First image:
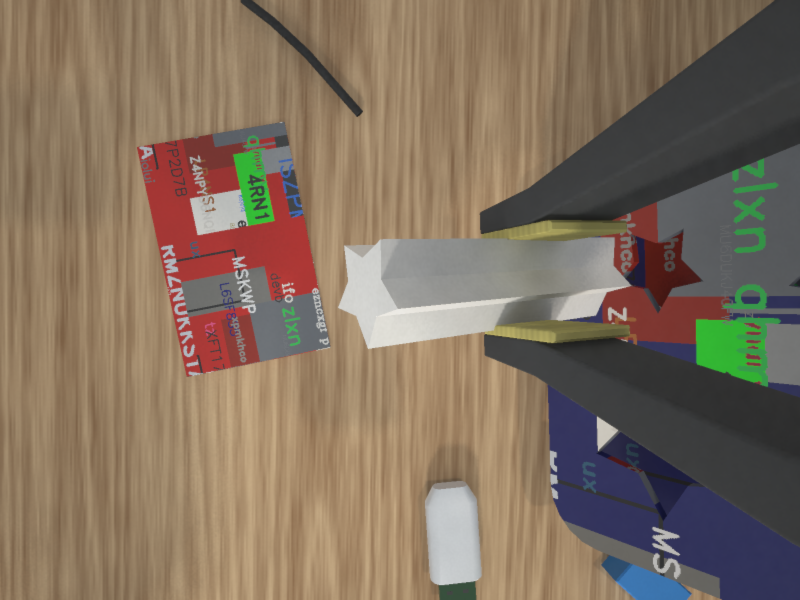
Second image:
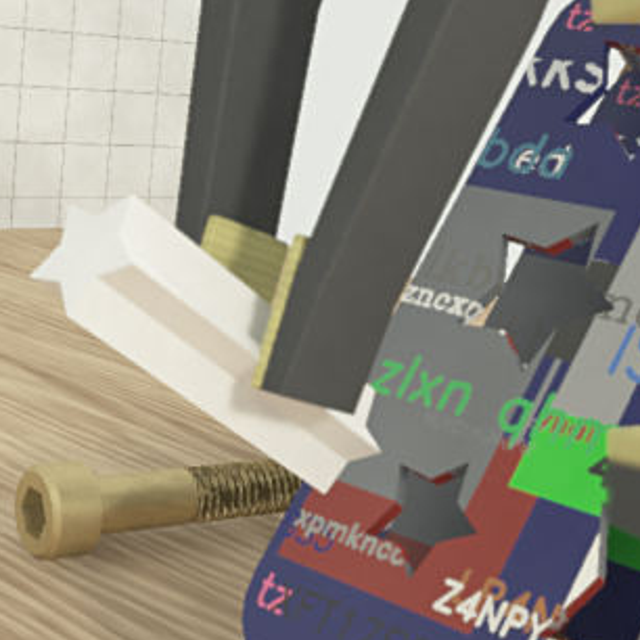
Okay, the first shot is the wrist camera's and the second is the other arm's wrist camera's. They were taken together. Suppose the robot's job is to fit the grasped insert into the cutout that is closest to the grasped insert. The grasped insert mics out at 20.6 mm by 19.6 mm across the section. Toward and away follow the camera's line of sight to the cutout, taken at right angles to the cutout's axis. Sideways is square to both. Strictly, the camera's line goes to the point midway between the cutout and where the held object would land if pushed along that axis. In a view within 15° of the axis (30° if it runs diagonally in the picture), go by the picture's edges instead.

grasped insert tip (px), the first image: (593, 273)
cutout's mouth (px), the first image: (656, 268)
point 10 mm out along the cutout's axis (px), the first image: (640, 268)
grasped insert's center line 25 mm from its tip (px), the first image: (528, 278)
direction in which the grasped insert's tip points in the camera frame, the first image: [0.81, -0.07, 0.58]
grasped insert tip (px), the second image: (336, 437)
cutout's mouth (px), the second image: (423, 513)
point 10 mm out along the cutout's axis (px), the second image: (397, 492)
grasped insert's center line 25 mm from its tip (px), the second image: (257, 378)
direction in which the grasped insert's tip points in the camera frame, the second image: [0.52, 0.47, 0.71]
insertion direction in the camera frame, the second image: [0.51, 0.52, 0.69]
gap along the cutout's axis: 3.4 cm
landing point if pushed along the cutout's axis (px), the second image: (426, 515)
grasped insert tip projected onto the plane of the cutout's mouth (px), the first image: (656, 271)
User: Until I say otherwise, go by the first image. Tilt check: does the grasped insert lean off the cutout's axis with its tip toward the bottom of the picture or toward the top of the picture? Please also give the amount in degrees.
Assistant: up, 1.1 degrees
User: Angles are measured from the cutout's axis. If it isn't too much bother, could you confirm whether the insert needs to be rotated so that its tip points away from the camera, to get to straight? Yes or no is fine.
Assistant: Yes
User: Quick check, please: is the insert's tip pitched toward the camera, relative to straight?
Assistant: Yes
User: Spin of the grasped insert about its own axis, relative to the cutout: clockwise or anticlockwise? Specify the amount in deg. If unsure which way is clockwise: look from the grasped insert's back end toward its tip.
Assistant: anticlockwise, 0.3 degrees
